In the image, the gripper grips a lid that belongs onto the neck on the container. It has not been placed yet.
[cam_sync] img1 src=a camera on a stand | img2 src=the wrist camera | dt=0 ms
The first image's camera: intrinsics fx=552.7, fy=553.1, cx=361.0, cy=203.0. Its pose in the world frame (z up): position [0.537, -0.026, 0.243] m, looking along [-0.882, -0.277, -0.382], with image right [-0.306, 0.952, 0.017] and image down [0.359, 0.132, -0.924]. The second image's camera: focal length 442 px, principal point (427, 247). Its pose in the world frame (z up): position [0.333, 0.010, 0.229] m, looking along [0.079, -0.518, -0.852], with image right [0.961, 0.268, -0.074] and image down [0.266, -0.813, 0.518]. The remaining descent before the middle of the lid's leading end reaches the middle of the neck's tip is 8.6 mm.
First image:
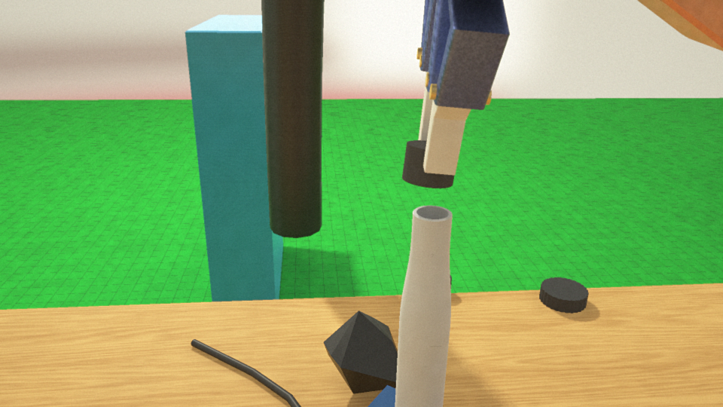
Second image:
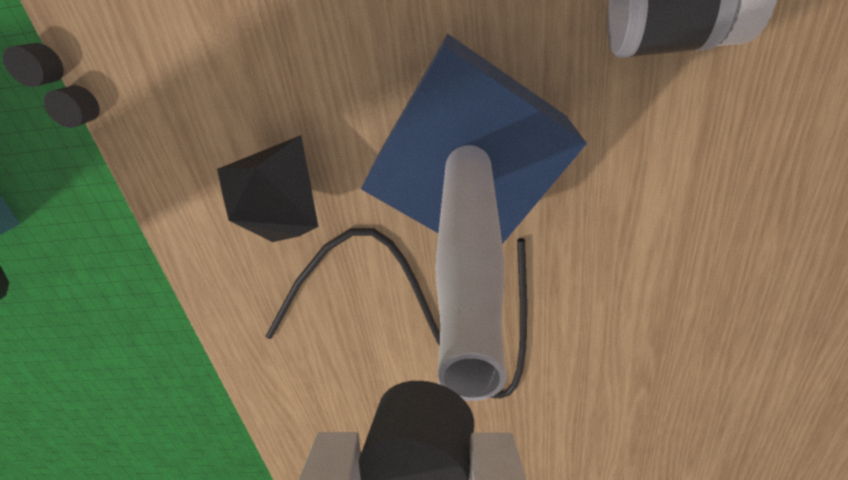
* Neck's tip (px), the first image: (432, 212)
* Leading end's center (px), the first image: (427, 181)
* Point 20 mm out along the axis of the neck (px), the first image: (436, 159)
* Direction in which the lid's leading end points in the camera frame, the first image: [-0.11, 0.95, 0.29]
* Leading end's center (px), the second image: (425, 417)
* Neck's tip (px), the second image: (471, 378)
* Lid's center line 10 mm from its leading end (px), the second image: (415, 461)
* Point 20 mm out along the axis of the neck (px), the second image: (473, 470)
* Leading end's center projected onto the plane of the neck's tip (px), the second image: (428, 382)
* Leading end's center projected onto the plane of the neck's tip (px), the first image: (425, 203)
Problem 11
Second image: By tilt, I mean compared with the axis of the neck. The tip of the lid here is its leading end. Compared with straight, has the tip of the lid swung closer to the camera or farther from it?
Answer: farther
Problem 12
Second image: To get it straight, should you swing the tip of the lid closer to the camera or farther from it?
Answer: closer
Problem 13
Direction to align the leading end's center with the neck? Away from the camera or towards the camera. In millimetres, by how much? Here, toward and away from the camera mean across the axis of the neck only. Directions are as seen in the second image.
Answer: Towards, 2 mm
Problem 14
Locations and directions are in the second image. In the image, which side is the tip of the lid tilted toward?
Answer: Right
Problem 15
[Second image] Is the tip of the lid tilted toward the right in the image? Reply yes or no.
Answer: yes
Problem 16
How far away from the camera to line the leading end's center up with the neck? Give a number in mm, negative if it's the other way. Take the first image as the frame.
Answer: -9
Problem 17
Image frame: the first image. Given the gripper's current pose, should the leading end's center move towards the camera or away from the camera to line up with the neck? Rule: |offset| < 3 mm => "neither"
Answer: Towards
